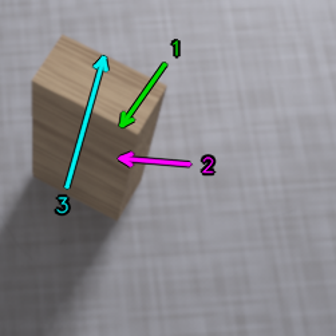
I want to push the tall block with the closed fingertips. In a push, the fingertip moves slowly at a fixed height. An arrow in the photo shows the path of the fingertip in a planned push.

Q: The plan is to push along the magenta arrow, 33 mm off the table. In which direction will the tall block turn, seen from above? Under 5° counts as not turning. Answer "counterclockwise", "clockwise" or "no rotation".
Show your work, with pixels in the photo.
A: The push goes from [189, 164] to [120, 158].
In the photo, it goes mostly left.
The center of mass is at [92, 135]. Projected to the push's height, it's at [89, 155].
The push's line passes through the center of mass.
Pushing left, through the center of mass, slides it with almost no turn.
Answer: no rotation
